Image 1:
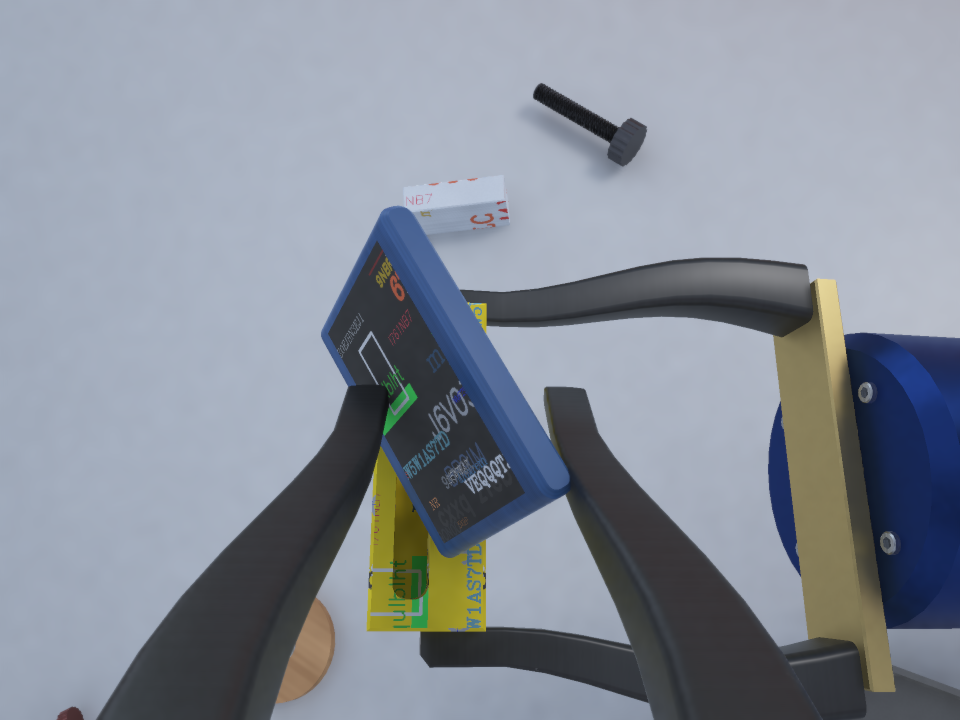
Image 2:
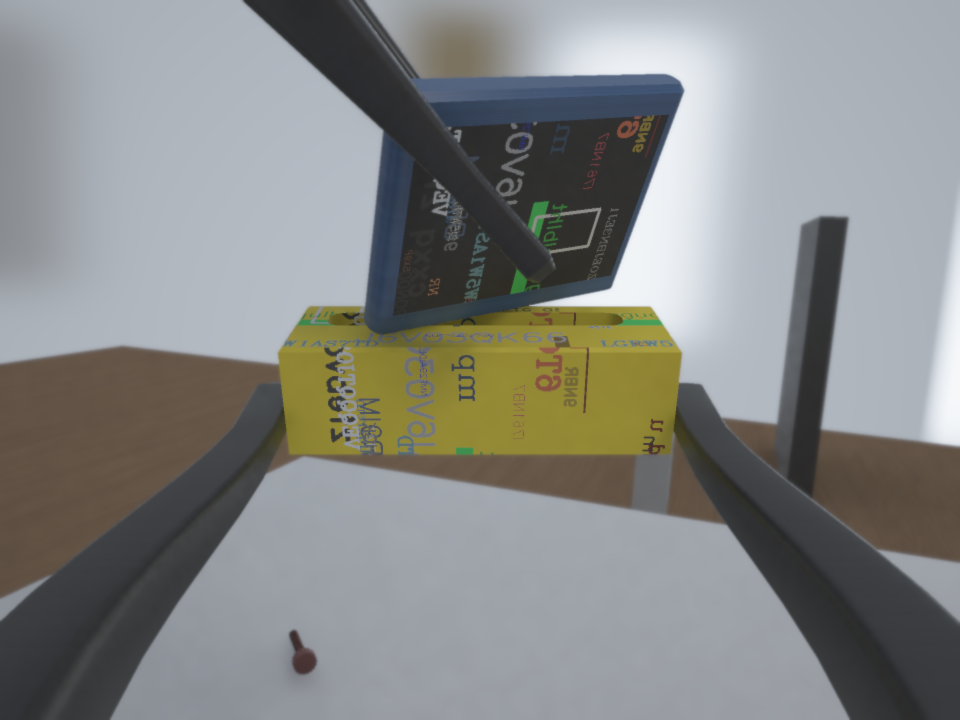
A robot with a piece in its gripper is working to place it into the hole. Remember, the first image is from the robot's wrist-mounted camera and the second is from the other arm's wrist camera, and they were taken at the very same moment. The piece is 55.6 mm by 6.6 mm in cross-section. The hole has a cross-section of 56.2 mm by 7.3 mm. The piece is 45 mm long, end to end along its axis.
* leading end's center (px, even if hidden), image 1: [390, 437]
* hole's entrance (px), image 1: [414, 458]
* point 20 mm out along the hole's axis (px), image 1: [416, 441]
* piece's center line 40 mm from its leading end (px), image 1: [464, 353]
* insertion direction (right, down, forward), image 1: [-0.11, 0.28, 0.95]
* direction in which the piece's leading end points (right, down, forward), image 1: [-0.41, 0.43, 0.81]
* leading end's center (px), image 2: [496, 304]
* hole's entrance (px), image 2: [475, 318]
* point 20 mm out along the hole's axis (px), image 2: [475, 214]
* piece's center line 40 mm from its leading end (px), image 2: [545, 109]
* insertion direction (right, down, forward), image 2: [0.00, 0.92, 0.39]
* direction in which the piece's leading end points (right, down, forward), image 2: [-0.18, 0.74, 0.65]
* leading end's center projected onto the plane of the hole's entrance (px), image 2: [496, 310]
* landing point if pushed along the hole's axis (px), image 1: [390, 438]
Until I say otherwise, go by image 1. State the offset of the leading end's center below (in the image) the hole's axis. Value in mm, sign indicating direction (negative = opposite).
-4.2
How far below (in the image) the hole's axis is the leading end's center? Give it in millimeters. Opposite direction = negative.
-4.2
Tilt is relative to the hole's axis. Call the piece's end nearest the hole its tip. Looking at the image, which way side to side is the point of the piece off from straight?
Left
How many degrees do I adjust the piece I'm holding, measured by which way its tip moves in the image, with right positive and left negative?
18°
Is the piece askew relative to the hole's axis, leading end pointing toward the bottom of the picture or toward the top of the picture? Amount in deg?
down, 10°
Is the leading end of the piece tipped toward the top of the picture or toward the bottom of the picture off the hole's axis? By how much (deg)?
down, 10°
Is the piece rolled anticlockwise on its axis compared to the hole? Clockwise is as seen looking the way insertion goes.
yes
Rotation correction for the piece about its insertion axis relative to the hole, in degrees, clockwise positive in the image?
+31
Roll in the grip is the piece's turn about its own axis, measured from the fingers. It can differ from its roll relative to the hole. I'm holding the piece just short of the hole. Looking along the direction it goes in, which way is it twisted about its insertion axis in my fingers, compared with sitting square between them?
Counterclockwise
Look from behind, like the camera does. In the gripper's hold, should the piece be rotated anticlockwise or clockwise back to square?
It should be rotated clockwise by 34 degrees.
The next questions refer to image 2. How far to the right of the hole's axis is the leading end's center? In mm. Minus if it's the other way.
4.1
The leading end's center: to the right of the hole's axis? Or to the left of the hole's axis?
right
